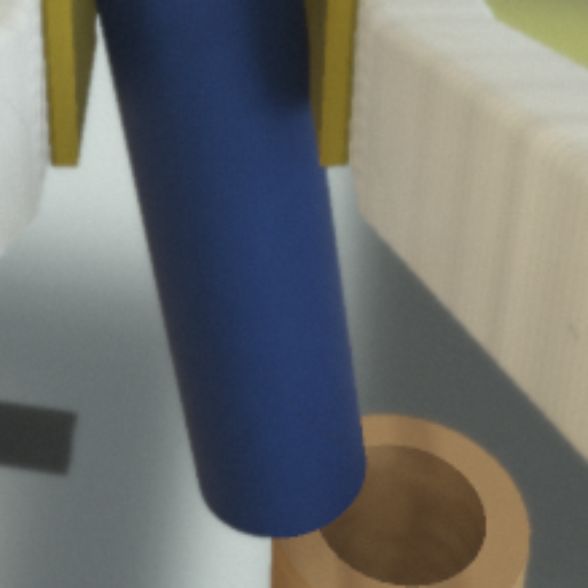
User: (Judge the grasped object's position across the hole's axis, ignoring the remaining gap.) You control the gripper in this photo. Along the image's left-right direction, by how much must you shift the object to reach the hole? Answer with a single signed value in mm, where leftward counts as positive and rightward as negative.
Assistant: -10 mm
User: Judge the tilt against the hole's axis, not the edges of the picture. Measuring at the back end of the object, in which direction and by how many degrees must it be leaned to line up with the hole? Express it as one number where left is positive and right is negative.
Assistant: -9°
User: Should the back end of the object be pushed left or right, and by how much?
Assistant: Right, 9°
